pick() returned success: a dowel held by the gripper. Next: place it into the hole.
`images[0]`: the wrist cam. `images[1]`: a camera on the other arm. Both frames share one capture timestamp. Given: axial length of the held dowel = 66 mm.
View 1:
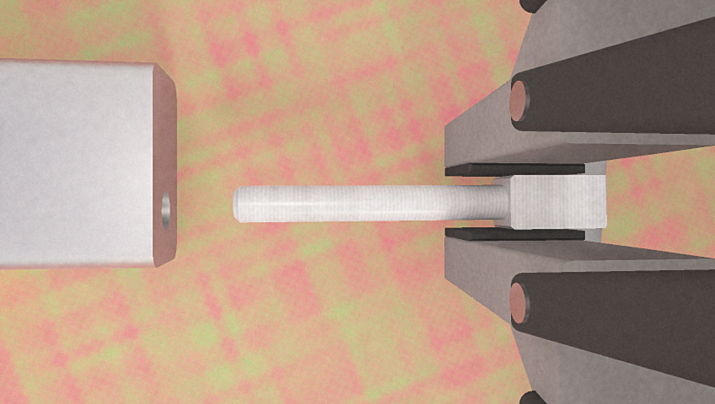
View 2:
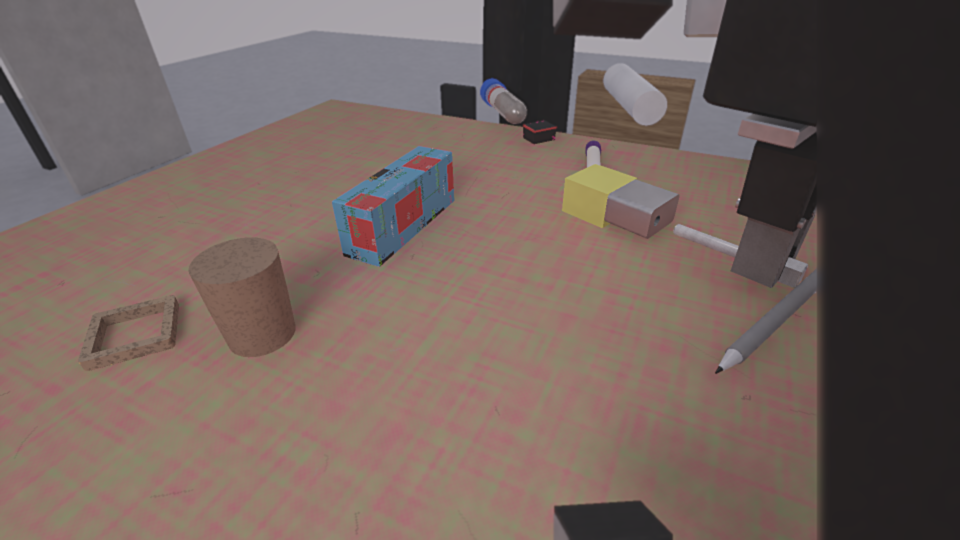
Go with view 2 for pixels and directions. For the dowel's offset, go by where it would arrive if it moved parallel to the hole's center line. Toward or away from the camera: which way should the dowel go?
Toward the camera

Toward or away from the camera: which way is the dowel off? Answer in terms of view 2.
Away from the camera
